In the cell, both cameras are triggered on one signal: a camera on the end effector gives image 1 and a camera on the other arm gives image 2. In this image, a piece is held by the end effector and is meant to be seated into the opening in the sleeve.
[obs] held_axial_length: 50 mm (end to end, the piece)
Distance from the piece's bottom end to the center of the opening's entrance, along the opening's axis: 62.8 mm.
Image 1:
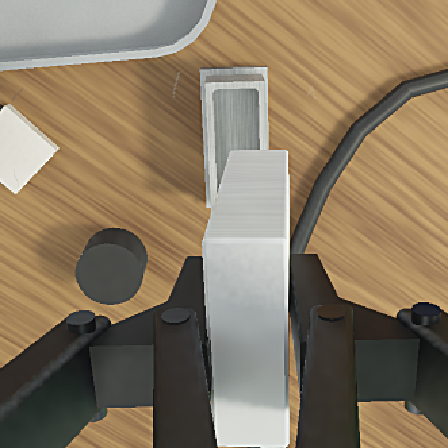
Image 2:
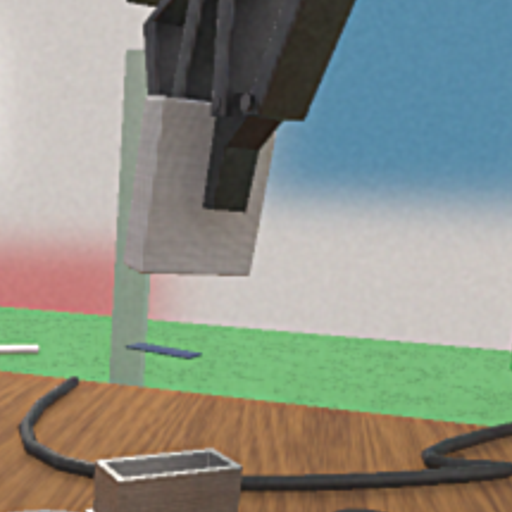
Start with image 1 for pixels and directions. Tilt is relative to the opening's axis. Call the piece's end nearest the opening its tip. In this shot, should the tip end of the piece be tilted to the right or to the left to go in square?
It should be tilted to the left.
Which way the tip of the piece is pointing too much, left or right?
It points too much to the right.
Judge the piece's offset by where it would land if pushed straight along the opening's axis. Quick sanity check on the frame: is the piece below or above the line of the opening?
Below
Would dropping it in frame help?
No
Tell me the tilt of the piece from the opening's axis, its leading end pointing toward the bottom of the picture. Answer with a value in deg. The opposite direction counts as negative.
-2
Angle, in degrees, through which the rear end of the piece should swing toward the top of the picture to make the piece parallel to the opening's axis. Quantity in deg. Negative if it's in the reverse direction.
2
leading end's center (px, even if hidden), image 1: (260, 231)
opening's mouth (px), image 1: (237, 152)
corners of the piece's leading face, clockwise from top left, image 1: (232, 152), (285, 151), (286, 303), (237, 303)
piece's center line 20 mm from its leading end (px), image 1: (256, 269)
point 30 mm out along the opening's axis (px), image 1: (240, 178)
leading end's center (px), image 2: (186, 270)
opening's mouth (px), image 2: (168, 463)
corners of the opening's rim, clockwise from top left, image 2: (103, 462), (210, 451), (233, 465), (122, 477)
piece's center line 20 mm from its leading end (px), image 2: (197, 206)
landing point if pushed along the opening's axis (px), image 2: (172, 459)
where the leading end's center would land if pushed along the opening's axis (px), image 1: (248, 162)
